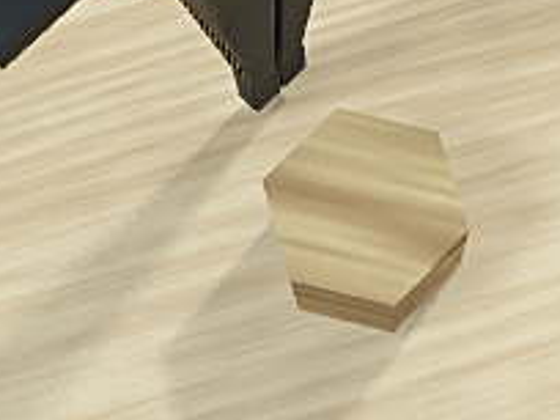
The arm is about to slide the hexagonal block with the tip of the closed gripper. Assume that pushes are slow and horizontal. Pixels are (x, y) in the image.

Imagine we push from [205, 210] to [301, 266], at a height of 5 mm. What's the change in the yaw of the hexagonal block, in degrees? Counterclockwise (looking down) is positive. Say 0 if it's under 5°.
16
